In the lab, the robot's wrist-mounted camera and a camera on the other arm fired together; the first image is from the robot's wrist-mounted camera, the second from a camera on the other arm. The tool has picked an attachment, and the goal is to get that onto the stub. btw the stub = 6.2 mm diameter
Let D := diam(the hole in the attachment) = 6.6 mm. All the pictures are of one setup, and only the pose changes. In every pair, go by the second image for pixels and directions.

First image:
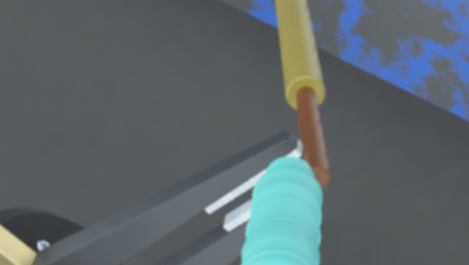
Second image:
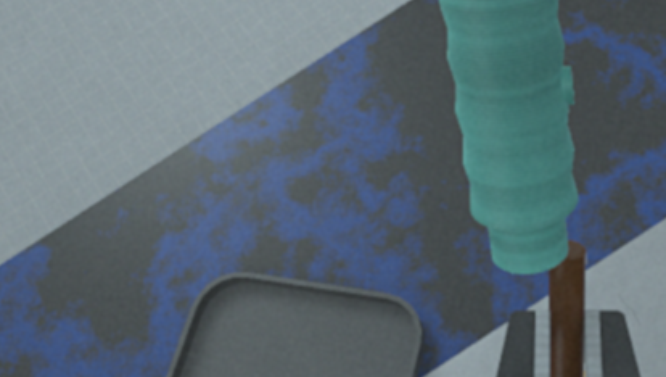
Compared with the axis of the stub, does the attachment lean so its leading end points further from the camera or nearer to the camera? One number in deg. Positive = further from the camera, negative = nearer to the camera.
4
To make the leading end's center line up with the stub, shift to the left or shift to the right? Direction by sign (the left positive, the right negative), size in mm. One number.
-6
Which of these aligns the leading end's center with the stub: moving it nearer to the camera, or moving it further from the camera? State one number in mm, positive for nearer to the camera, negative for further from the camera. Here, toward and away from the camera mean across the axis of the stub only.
-5
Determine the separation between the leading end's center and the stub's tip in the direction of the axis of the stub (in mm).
2

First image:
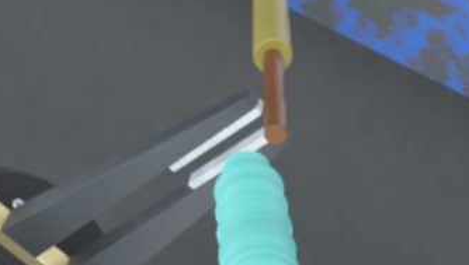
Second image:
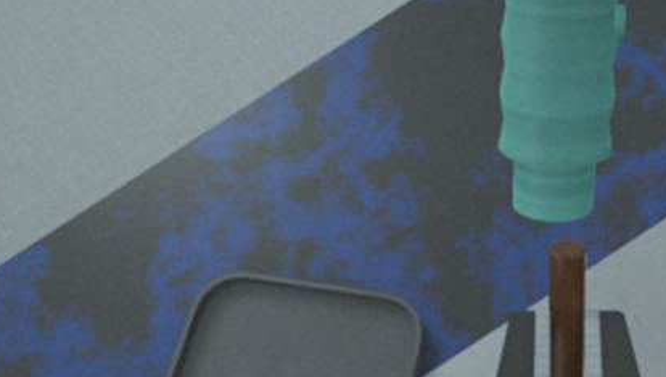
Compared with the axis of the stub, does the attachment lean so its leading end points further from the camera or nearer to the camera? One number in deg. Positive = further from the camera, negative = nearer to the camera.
-4
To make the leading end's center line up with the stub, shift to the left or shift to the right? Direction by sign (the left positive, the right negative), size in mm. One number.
-2
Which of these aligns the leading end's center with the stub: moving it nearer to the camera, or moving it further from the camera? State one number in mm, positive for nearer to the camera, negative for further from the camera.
-8
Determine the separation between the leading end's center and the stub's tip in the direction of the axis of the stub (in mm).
12
